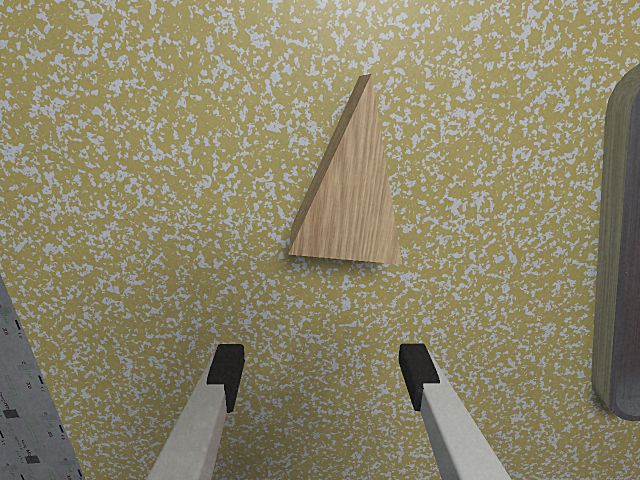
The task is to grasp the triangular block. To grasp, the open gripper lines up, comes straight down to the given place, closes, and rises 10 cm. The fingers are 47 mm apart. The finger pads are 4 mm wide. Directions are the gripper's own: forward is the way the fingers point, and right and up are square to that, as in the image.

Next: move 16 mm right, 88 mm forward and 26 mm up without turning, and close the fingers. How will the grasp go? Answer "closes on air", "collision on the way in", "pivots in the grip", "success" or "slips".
success

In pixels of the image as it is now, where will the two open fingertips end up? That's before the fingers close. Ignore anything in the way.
(302, 196) and (399, 197)

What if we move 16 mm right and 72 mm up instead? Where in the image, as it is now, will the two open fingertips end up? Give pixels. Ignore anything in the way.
(297, 104) and (489, 106)

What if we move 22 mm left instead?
(171, 353) and (327, 352)
